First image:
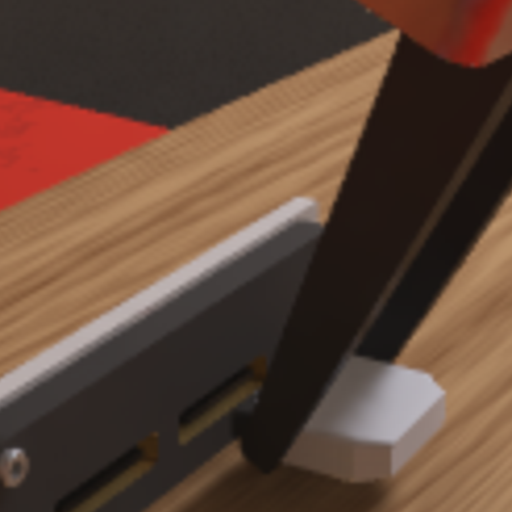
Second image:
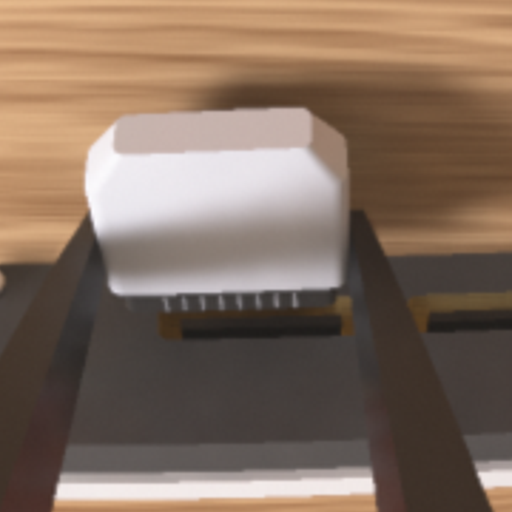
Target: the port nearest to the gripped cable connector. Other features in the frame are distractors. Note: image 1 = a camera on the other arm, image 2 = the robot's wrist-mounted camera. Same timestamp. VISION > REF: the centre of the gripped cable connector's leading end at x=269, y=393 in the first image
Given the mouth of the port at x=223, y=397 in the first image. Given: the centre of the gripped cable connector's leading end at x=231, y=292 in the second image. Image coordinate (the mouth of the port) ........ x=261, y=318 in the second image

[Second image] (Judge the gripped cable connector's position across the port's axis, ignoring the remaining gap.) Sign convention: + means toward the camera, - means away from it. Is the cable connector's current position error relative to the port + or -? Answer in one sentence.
The error is +.

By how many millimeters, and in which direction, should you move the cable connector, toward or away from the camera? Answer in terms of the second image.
1.4 mm away from the camera

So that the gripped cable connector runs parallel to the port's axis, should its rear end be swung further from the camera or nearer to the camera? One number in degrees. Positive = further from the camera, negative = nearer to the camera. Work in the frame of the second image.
-0.1

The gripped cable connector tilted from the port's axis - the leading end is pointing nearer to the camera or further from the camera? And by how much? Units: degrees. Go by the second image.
0.1° nearer

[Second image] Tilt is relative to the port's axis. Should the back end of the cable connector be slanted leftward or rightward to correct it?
It should be slanted rightward.
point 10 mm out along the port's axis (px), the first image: x=262, y=409
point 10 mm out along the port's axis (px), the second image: x=261, y=280
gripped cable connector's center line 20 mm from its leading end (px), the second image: x=221, y=207
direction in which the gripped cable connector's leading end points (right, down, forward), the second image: [0.06, 0.69, 0.72]
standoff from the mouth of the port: 8.8 mm
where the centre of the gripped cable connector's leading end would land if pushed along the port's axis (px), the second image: x=232, y=326
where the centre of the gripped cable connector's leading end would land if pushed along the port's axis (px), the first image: x=235, y=383

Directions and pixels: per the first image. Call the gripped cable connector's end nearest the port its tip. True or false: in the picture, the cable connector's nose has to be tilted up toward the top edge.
True

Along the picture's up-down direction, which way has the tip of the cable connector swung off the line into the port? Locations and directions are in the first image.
Downward
